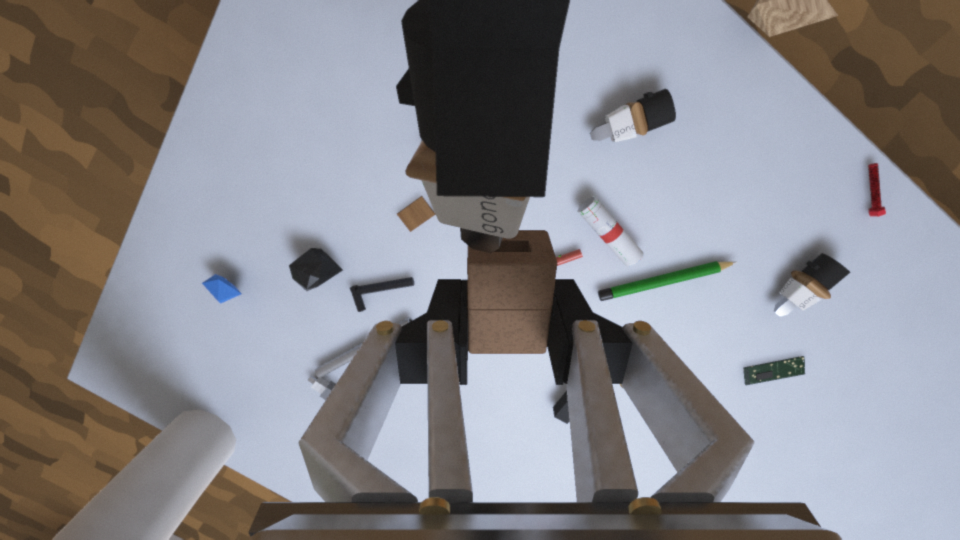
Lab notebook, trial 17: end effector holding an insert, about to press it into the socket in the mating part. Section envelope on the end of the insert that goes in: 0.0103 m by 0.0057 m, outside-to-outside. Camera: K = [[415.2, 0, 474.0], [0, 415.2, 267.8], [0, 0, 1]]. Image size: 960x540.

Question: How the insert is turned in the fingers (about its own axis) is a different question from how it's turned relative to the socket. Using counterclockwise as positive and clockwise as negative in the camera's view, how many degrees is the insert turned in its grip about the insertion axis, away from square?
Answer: -18°
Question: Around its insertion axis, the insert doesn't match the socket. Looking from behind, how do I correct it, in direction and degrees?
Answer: Counter-clockwise by 18°
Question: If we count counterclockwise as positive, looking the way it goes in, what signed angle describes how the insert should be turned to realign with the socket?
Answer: 18°
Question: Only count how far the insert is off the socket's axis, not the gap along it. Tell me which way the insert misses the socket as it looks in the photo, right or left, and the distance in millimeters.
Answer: Left, 8 millimeters
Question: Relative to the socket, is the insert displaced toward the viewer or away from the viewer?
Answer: Toward the viewer
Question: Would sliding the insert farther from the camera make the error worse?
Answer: No
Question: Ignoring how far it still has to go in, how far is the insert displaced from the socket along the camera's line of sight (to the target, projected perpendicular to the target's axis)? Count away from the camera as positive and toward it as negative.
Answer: -9 mm
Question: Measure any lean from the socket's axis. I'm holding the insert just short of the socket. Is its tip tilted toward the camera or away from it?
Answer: Away from the camera.
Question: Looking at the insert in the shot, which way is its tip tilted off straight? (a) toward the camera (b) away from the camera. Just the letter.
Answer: b
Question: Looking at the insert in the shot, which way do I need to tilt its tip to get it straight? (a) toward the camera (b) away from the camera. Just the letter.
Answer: a
